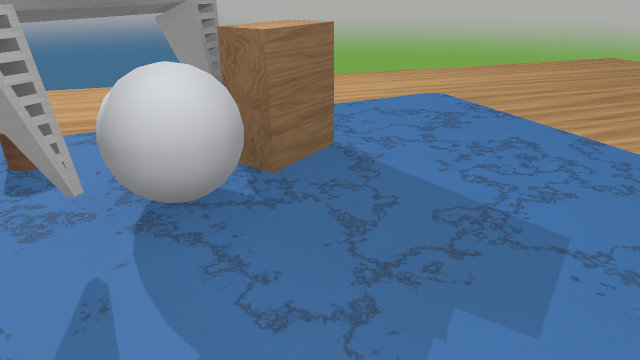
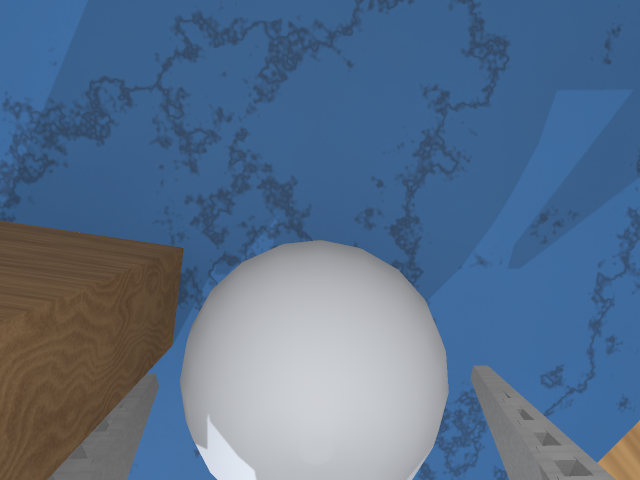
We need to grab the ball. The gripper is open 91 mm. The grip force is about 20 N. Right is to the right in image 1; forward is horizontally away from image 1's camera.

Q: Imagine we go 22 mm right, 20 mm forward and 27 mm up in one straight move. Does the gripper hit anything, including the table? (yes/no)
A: yes
